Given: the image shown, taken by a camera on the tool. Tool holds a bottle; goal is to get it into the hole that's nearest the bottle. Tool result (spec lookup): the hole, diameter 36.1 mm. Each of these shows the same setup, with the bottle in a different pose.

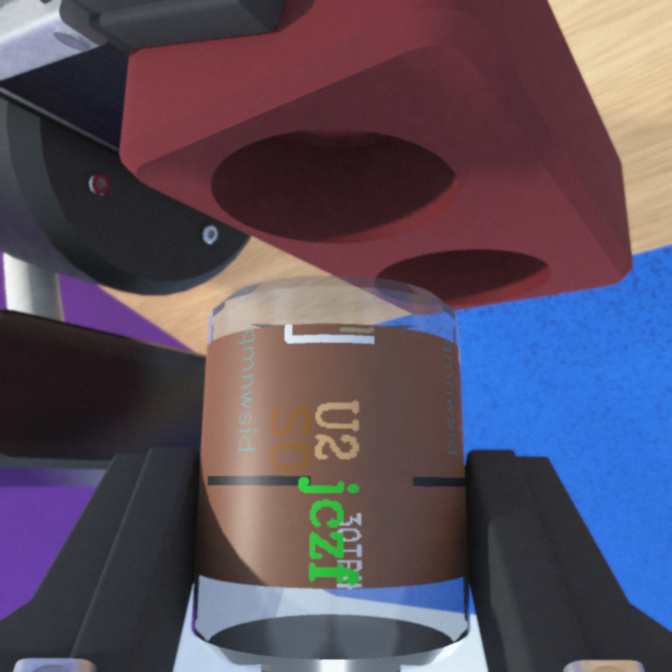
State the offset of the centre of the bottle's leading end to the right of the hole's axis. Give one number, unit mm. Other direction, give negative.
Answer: 0
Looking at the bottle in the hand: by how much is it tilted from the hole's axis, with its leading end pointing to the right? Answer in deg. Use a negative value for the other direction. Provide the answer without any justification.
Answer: 0
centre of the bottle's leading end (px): (333, 310)
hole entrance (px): (334, 197)

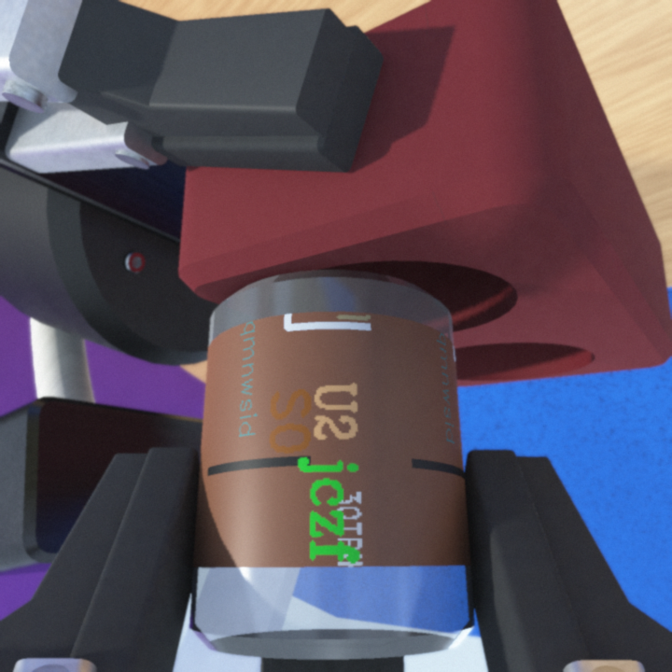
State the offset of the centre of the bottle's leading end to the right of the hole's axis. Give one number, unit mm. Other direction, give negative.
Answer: -9
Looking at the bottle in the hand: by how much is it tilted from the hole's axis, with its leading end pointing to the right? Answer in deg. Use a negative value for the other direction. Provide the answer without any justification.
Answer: -1
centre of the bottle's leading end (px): (331, 316)
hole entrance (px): (390, 306)

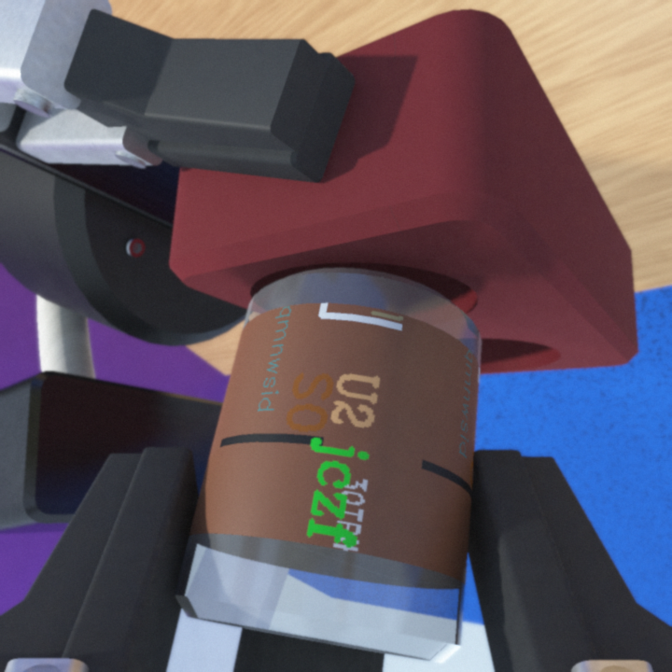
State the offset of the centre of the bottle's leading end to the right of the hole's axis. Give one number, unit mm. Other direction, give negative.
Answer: 0
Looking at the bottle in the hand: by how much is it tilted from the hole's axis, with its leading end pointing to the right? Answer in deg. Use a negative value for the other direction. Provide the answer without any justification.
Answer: 6
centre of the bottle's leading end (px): (364, 324)
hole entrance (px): (363, 302)

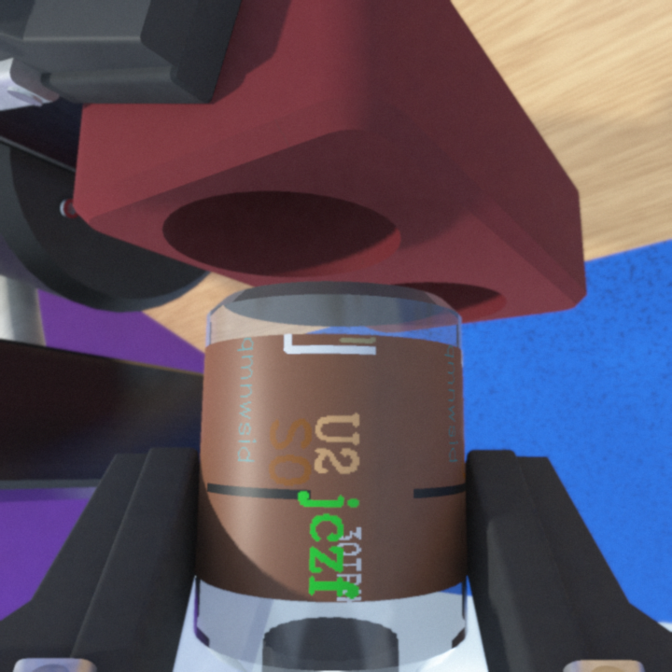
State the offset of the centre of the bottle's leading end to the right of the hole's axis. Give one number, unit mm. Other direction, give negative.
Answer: 8
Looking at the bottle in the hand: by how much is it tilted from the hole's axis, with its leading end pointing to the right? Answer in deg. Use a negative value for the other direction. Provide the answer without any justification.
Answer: 0
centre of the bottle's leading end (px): (334, 307)
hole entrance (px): (283, 242)

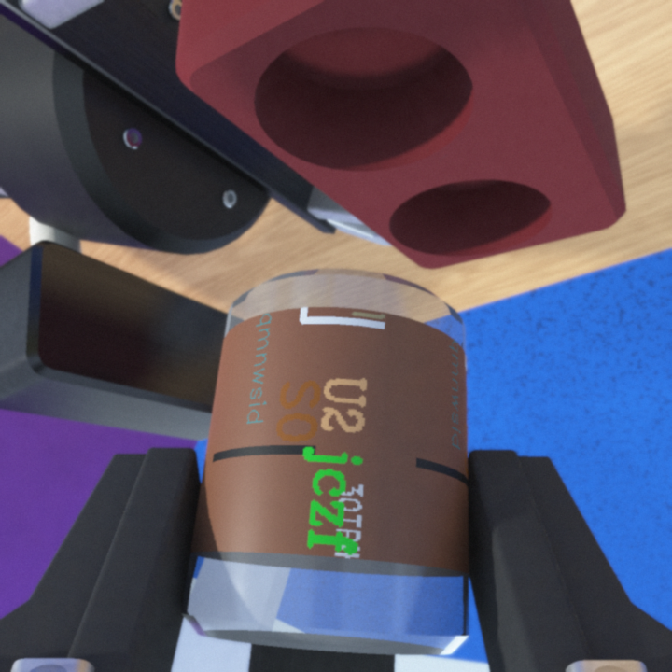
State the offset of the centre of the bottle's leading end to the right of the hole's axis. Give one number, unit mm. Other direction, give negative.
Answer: -3
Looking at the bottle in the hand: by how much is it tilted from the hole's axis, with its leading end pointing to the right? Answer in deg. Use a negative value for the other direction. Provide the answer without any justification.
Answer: 4
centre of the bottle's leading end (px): (346, 319)
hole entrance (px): (363, 111)

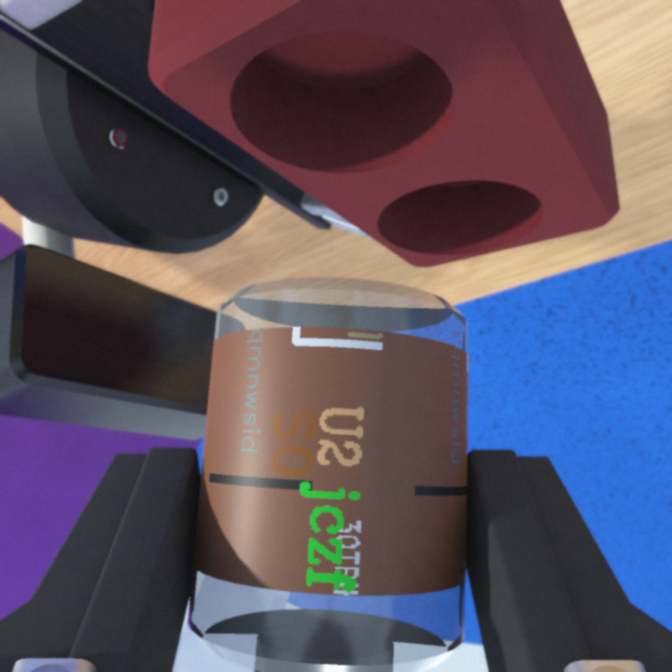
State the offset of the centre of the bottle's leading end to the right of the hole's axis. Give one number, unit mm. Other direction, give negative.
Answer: 0
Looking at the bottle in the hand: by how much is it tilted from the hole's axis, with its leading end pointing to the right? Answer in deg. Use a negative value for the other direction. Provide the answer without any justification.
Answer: 3
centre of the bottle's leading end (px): (343, 309)
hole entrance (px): (342, 114)

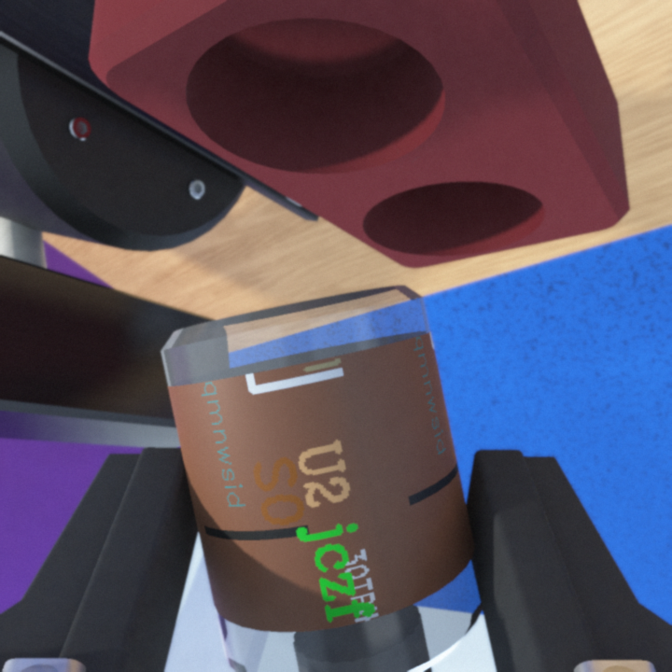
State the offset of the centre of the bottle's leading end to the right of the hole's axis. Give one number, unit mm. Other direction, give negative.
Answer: -3
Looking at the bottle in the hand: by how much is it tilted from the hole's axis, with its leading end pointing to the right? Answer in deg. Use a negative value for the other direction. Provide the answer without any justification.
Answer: -13
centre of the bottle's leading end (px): (291, 309)
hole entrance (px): (316, 111)

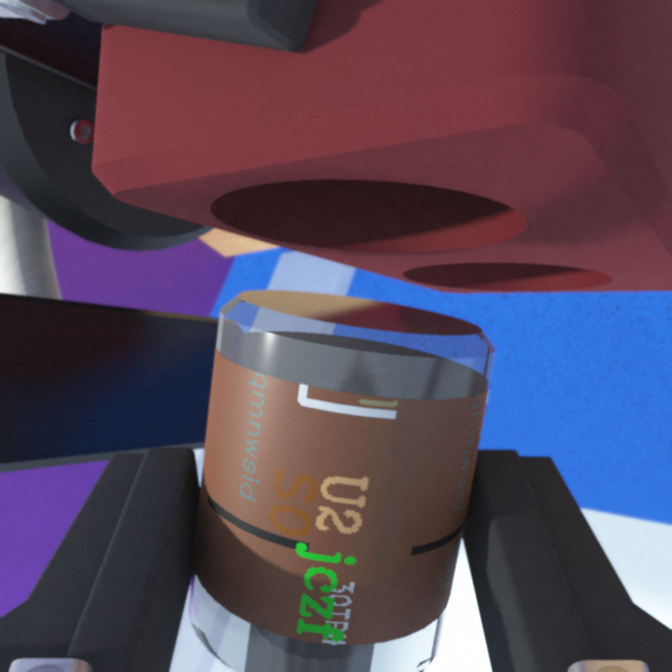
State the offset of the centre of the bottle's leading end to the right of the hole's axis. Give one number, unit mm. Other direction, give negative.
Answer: 0
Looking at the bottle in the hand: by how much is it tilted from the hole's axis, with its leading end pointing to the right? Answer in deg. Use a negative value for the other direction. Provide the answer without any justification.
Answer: 5
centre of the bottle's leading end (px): (360, 309)
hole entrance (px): (366, 224)
